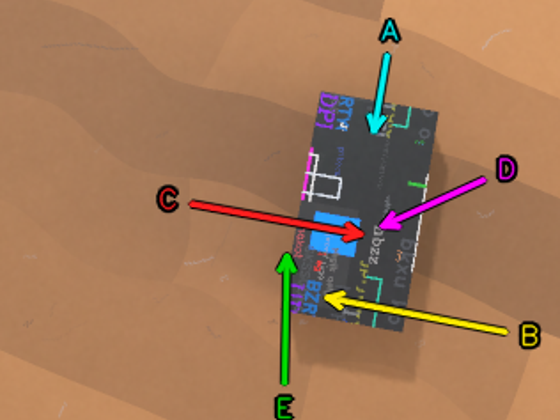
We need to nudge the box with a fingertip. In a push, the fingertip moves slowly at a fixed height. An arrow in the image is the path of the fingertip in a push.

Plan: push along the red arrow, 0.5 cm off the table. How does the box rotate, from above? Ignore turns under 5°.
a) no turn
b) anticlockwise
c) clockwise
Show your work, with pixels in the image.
The push goes from [192, 203] to [360, 234].
In the image, it goes mostly right.
The center of mass is at [359, 208].
The push's line passes below the center of mass.
Pushing right, below the center of mass, turns it counterclockwise.
Answer: b
